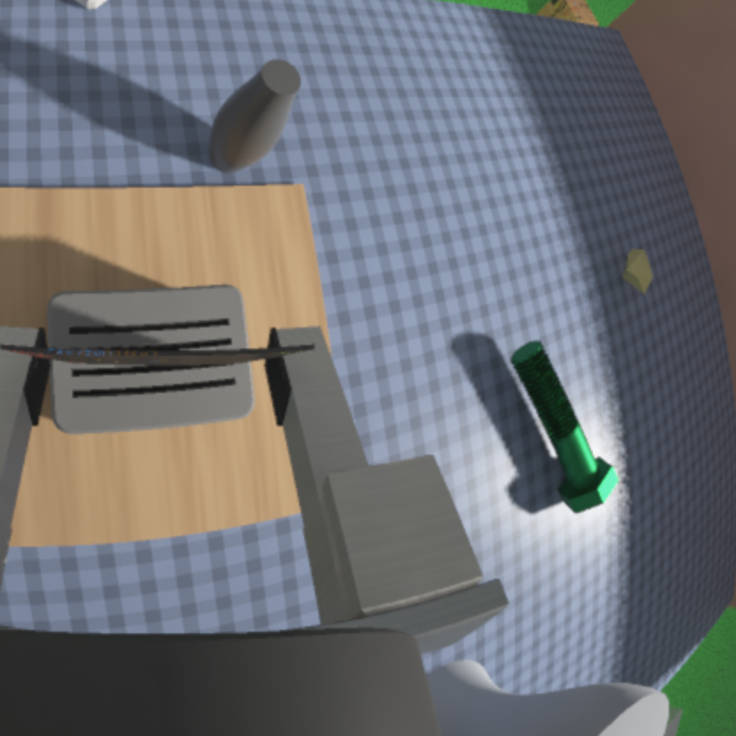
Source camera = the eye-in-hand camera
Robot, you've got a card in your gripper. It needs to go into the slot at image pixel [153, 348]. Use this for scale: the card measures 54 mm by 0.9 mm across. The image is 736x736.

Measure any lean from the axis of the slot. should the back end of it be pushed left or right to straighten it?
right
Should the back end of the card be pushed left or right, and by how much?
Right, 10°
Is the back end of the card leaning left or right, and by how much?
Left, 10°
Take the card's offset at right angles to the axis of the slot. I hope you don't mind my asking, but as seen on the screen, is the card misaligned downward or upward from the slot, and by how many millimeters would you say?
Downward, 5.8 mm
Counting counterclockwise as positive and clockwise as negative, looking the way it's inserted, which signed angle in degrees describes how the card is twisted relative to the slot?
-5°
